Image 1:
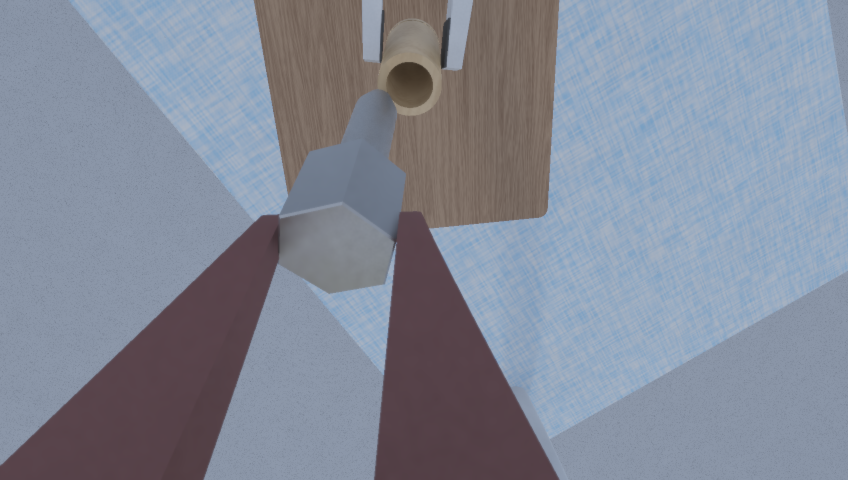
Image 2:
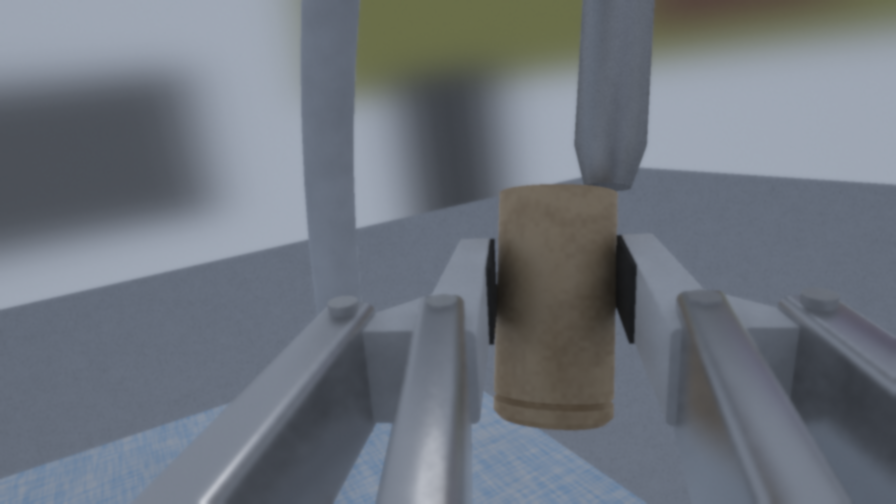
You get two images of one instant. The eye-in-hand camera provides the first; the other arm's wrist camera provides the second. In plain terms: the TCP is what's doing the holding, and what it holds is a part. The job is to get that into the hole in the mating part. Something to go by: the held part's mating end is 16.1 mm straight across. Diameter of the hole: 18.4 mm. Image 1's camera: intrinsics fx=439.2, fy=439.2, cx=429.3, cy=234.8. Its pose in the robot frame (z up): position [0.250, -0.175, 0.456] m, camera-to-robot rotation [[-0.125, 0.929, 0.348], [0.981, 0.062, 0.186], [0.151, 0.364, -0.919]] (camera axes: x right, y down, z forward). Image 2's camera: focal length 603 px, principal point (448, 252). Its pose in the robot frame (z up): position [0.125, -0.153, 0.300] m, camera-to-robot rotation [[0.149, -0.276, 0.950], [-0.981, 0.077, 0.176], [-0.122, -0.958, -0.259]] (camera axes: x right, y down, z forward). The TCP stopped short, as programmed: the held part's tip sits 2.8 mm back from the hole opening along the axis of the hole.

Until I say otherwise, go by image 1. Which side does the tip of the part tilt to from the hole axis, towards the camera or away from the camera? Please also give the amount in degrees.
1 deg towards
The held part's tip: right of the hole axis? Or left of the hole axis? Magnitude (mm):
10.9 mm left
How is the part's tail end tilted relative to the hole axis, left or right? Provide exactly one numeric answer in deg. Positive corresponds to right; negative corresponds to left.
-2
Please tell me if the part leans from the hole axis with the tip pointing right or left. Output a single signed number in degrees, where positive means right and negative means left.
2
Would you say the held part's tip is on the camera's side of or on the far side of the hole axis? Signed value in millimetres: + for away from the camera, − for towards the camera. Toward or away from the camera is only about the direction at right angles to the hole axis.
7.7
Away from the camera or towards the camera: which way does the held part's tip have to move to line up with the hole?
towards
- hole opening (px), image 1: (409, 85)
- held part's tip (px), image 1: (379, 102)
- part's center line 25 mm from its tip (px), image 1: (370, 132)
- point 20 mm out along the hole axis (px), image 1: (407, 107)
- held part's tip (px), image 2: (607, 187)
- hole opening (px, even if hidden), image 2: (557, 194)
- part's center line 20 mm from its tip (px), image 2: (612, 100)
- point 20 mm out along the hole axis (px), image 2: (559, 103)
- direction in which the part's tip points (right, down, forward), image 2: [-0.07, 0.99, -0.07]
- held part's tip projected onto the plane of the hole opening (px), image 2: (607, 199)
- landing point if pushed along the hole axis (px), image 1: (379, 99)
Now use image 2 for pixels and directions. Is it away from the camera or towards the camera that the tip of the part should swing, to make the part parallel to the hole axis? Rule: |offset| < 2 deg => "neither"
neither
